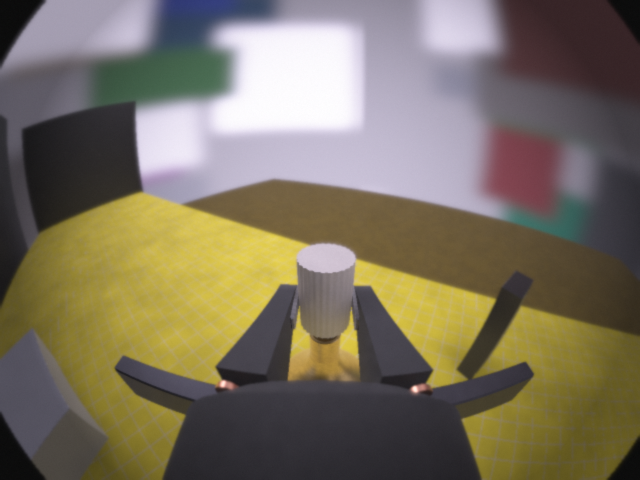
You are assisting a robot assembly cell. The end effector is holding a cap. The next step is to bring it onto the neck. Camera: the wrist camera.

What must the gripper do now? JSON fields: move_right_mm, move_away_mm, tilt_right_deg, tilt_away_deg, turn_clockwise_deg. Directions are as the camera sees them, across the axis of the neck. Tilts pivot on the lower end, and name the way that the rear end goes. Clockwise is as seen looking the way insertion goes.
{"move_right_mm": 0.1, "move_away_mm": 0.1, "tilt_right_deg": 0, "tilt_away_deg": 0, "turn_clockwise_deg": 0}
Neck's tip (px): [325, 331]
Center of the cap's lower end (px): [325, 319]
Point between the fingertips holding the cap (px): [325, 290]
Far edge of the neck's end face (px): [325, 320]
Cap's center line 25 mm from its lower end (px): [325, 267]
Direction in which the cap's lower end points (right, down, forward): [-0.02, 0.90, 0.43]
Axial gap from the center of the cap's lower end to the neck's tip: 7.4 mm
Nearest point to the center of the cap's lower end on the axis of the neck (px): [325, 319]
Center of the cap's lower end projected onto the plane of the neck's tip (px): [324, 332]
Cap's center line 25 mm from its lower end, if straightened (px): [325, 267]
